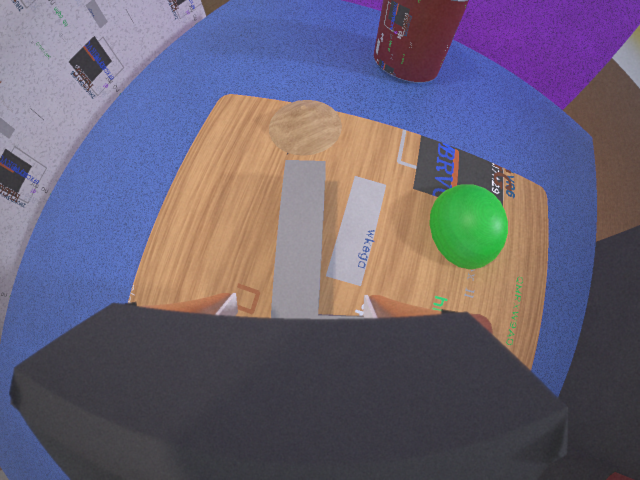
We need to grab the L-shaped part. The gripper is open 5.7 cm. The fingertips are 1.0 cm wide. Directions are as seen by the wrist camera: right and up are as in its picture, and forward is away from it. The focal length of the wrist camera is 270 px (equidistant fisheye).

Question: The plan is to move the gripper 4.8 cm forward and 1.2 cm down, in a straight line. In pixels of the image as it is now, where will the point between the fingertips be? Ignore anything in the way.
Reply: [305, 305]

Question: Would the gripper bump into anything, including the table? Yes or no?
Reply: Yes

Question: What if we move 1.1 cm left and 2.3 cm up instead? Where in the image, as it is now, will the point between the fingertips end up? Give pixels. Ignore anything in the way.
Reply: [274, 251]

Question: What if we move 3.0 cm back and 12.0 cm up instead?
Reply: [298, 20]

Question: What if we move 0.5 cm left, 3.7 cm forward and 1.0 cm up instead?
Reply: [294, 272]
